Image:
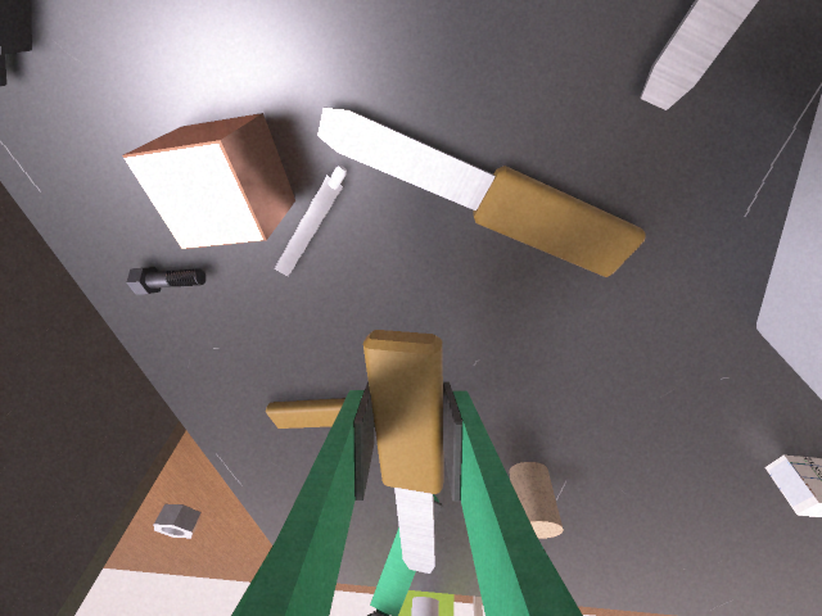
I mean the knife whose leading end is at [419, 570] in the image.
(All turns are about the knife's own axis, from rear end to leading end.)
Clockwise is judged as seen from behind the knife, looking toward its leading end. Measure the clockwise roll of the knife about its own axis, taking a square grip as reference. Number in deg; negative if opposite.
+13
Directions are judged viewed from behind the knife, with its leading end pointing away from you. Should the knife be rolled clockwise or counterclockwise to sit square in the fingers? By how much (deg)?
Counterclockwise, 13°
